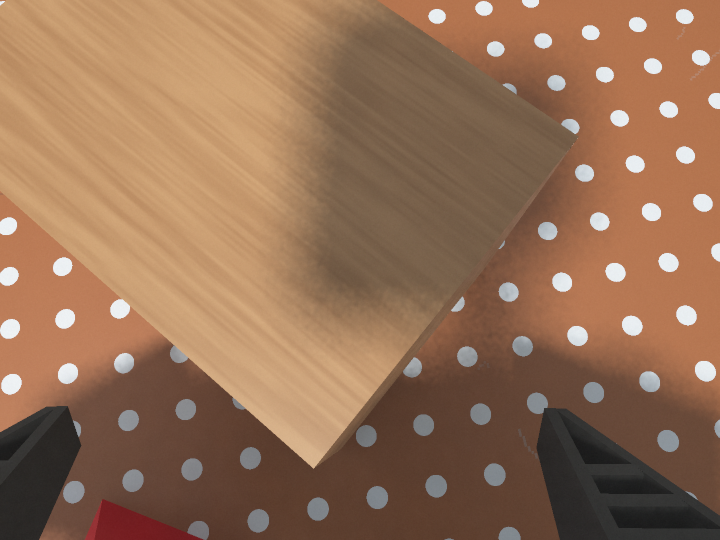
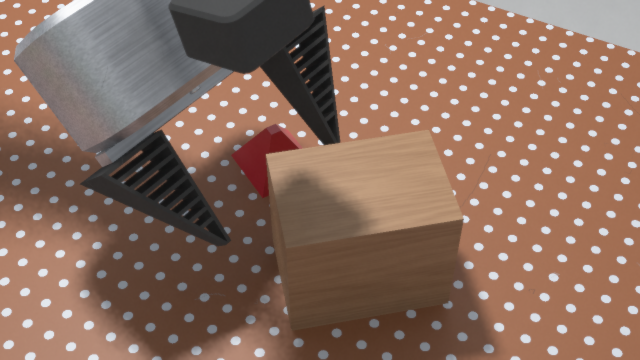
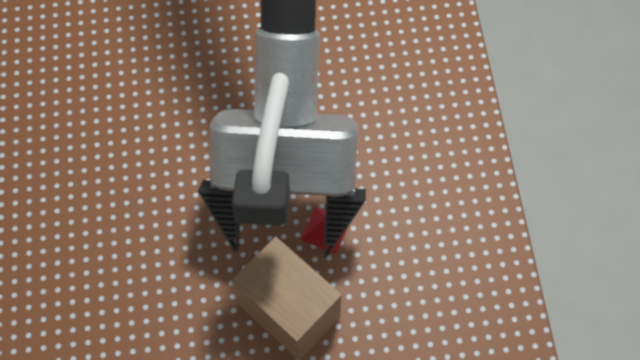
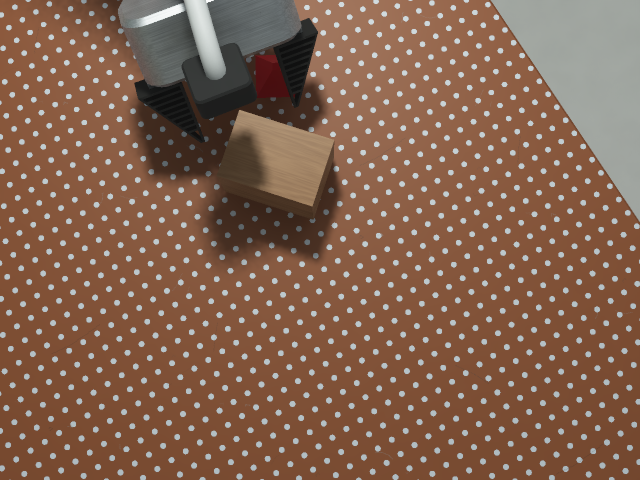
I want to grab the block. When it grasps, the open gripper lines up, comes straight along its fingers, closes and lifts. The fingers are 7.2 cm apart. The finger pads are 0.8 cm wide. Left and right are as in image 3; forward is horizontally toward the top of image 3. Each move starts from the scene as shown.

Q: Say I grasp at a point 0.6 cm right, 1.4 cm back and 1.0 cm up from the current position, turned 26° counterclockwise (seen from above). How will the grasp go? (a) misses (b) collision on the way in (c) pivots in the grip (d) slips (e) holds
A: b

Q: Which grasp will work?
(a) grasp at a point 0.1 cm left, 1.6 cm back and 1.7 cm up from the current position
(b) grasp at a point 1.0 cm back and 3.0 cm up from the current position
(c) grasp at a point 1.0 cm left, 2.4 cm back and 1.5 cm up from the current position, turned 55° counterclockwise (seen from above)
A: (c)

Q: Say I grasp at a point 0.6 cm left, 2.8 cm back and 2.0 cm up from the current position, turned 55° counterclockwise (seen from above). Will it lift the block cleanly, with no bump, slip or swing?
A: Yes.

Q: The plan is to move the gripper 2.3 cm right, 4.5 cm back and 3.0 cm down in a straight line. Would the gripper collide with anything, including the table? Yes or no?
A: Yes
